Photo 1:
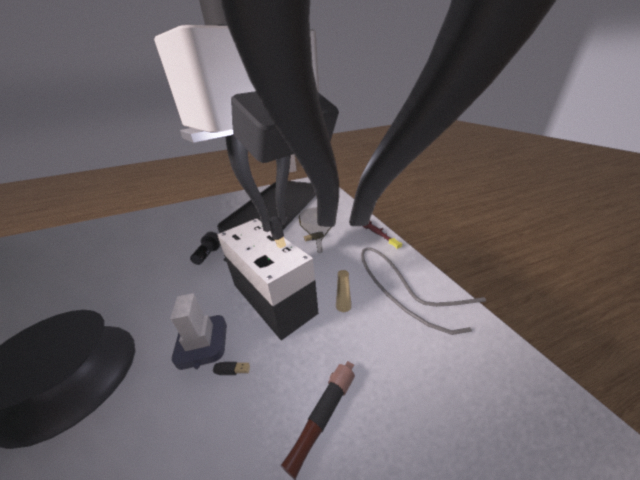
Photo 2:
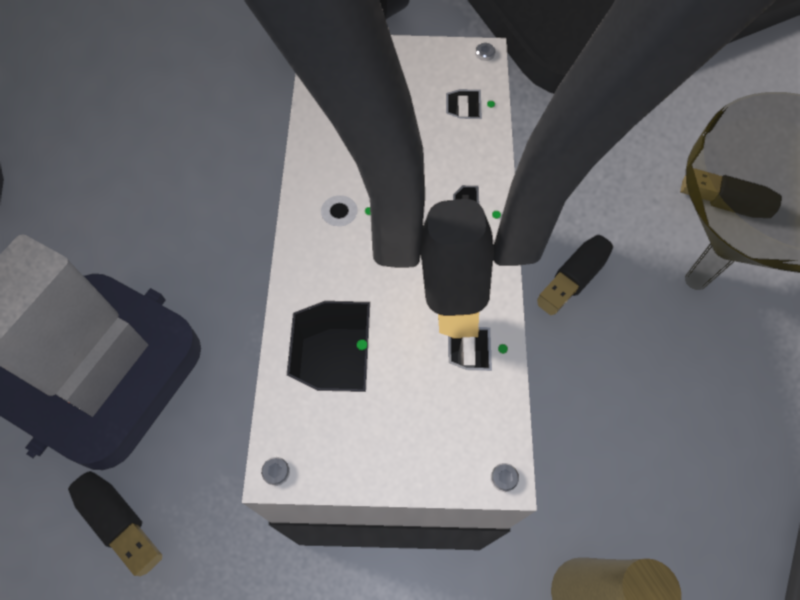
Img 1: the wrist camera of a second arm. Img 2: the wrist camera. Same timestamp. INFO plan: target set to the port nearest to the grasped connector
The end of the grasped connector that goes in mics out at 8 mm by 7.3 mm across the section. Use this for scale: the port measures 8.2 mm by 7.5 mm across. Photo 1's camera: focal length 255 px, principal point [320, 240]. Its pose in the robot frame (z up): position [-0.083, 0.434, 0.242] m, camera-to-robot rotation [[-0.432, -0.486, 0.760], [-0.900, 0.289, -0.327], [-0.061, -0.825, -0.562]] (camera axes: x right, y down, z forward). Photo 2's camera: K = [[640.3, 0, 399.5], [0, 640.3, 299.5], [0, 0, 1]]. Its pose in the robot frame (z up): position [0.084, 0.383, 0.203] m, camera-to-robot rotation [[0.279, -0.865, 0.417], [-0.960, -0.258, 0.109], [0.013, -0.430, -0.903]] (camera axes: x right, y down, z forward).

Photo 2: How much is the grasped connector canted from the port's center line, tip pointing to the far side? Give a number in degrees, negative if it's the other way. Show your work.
Tip at [457, 319]
30 mm back along its center line: [456, 234]
If it were straight, that would be at [475, 239]
The difference has a component of 1.0 px to the far side
At about 5.63 px/mm, that's 1.0 / 5.63 = 0.2 mm
Its top leans asin(0.2 / 30) = 0° that way
Final answer: 0

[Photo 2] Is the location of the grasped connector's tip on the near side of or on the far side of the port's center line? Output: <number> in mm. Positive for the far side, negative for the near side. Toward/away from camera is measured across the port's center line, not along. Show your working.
Photo 2: tip at [457, 319], port at [469, 348]
Photo 1: tip at [281, 246], port at [286, 250]
Let g be the gap along the axis, d the offset away from photo 2's camera, and s the offset to the right in photo 2
s ≈ -3.8 mm
In photo 2 it looks 4.6 mm out along the axis: 0.38 g + 0.92 d + 0.04 s = 4.6
In photo 1 it looks 5.0 mm out along the axis: 0.81 g + 0.56 d + 0.14 s = 5.0
Solving: g = 4.6 mm, d = 3.3 mm
Final answer: 3.3

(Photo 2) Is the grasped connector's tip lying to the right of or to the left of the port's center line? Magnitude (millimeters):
Left, 3.8 mm

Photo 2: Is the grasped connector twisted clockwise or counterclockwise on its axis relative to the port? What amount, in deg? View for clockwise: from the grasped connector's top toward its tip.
Counterclockwise, 3°
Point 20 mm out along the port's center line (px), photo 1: [283, 234]
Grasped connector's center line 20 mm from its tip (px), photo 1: [276, 230]
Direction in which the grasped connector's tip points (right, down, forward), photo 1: [0.15, 0.79, 0.59]
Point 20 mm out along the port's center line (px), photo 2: [482, 305]
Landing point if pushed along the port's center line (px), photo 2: [455, 328]
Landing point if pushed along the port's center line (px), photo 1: [281, 249]

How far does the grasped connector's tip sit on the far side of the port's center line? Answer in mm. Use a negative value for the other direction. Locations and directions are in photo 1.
2.3

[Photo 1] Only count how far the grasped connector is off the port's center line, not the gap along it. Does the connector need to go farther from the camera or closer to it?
Closer to the camera, by 2.3 mm.

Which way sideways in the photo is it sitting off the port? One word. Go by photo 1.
left

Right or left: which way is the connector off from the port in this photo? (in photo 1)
It's off to the left.
